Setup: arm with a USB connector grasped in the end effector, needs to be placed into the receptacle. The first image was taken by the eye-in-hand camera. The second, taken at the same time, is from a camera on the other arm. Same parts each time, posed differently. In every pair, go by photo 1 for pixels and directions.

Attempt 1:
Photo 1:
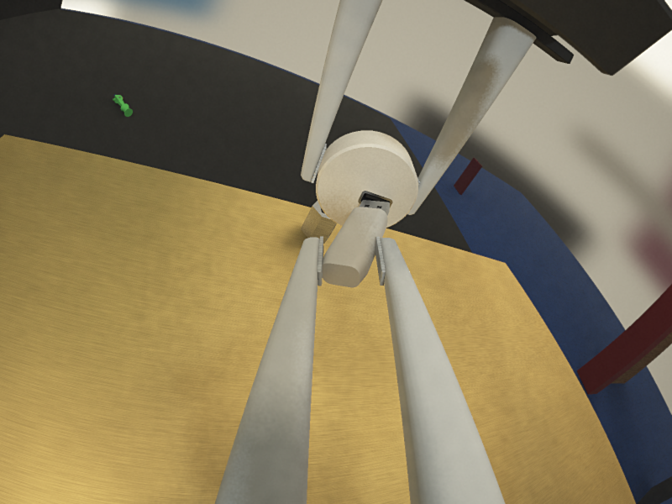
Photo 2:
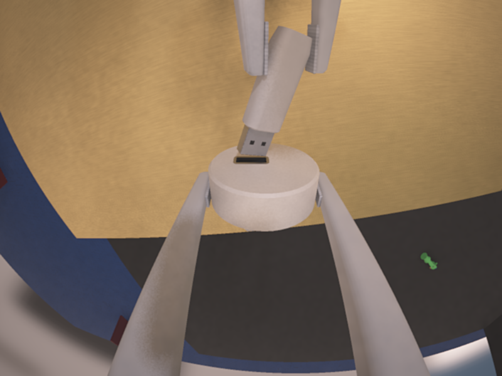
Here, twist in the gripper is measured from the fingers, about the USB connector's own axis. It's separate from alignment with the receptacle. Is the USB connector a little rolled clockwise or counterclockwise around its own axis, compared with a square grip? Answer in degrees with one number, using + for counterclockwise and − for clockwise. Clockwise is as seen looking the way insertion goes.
3.8
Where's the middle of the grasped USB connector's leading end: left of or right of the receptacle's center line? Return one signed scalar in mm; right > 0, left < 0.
0.1
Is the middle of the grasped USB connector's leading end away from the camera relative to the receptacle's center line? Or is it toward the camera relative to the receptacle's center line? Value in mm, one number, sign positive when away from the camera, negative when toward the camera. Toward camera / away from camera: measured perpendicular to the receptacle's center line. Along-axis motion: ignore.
-0.2
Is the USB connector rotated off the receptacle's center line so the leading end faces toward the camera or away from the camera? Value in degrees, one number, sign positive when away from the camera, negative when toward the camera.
9.4
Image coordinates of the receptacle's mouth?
(375, 201)
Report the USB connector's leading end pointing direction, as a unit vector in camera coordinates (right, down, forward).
[0.31, -0.52, 0.79]
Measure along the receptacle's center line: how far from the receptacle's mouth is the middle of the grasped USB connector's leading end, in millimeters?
3.5 mm

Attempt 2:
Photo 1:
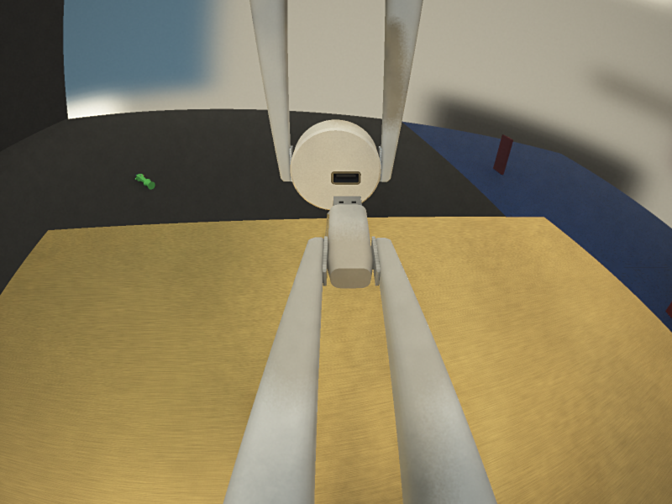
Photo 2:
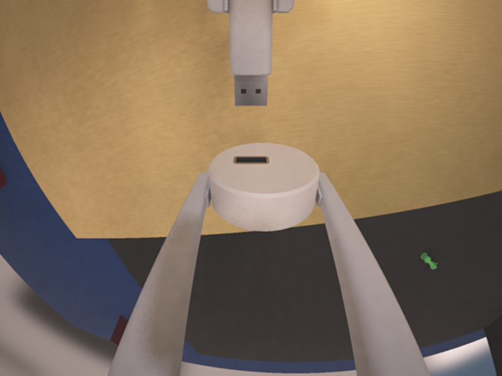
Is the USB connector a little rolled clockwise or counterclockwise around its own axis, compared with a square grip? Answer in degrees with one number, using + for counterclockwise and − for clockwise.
0.0
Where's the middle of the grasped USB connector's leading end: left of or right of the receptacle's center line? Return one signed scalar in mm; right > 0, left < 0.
0.0
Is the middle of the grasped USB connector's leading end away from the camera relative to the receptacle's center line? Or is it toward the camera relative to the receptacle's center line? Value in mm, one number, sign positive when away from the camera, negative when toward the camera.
0.0
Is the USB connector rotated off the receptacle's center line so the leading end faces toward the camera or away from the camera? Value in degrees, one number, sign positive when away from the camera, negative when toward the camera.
0.0
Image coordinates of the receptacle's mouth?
(345, 177)
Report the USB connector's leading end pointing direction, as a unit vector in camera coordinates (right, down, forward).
[0.00, -0.58, 0.81]
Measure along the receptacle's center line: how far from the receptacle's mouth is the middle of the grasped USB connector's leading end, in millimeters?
23.6 mm
